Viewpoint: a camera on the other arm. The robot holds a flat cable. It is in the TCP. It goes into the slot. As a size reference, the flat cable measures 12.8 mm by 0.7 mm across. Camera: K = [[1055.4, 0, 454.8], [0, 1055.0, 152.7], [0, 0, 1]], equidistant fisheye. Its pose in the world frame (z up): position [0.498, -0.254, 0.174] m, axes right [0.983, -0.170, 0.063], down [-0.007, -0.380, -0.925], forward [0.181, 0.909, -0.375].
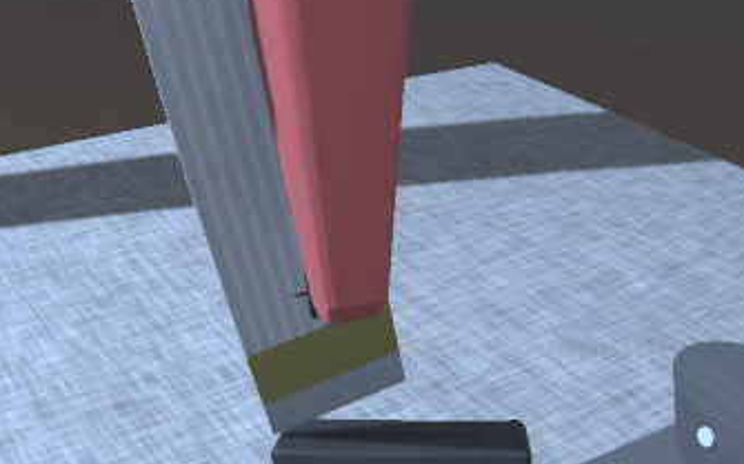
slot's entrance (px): (402, 434)
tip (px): (339, 405)
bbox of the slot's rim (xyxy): [326, 431, 478, 437]
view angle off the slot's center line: 73°
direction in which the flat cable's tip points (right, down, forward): [0.11, 0.80, 0.59]
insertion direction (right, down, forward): [0.00, 1.00, 0.04]
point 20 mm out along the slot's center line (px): (401, 210)
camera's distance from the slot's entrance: 9.4 cm
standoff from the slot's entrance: 2 mm
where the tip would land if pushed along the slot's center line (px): (339, 430)
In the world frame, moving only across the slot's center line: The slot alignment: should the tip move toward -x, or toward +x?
+x
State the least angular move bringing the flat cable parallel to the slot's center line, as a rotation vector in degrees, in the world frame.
[-32, 12, -4]
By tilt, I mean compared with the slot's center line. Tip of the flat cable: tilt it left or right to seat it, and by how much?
Left by 9°
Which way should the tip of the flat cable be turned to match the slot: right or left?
Left
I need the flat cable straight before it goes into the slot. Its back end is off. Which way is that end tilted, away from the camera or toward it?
Toward the camera.
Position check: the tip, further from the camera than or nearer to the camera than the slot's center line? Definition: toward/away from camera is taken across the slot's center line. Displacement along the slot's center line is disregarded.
further
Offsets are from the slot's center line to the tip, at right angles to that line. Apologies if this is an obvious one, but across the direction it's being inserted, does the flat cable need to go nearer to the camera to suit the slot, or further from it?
nearer
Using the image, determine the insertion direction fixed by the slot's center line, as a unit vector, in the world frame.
[0.00, -0.35, -0.94]
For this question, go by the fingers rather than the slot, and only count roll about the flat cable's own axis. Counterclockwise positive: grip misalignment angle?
-4°
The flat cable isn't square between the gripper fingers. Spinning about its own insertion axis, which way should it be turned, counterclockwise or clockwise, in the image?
counterclockwise
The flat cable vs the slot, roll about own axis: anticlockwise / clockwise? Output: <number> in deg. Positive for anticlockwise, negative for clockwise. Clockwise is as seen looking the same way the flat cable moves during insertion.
24
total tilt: 34°
